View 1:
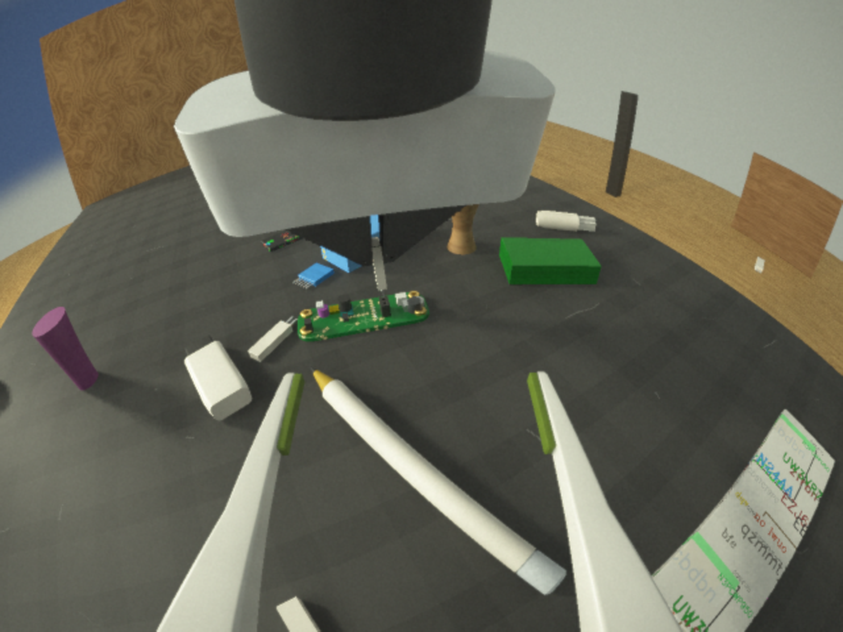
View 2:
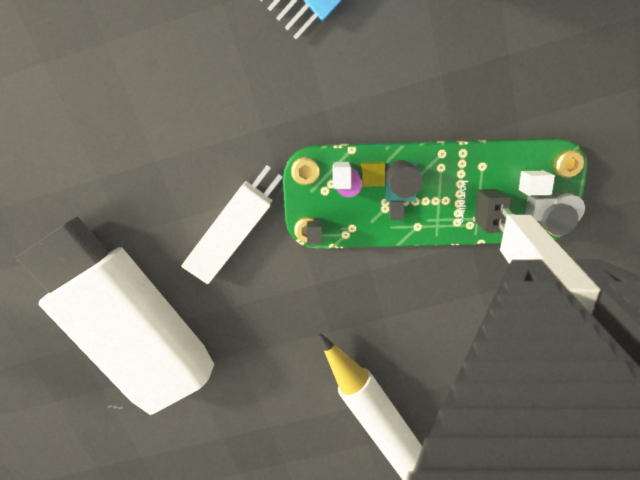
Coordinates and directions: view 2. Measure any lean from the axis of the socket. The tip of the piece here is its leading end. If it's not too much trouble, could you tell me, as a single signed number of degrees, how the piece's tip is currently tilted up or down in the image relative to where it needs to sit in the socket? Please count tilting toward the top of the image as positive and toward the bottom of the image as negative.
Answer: +7°
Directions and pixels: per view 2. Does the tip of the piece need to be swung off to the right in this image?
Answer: No.
